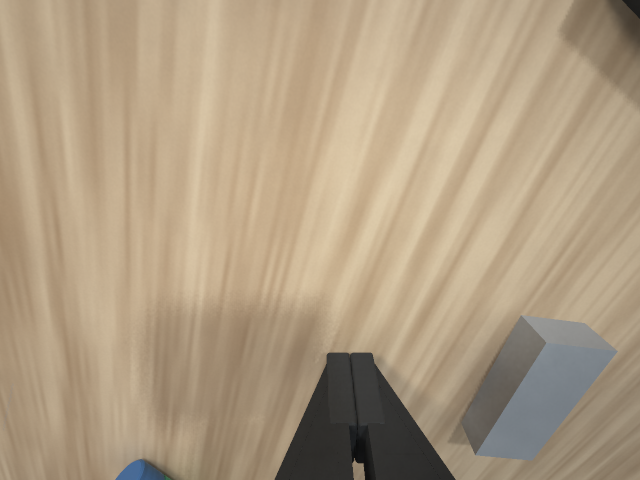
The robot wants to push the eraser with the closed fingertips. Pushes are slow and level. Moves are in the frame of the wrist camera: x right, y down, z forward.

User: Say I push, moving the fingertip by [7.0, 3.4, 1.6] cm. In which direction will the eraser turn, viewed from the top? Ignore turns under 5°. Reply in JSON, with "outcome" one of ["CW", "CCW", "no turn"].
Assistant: {"outcome": "CCW"}
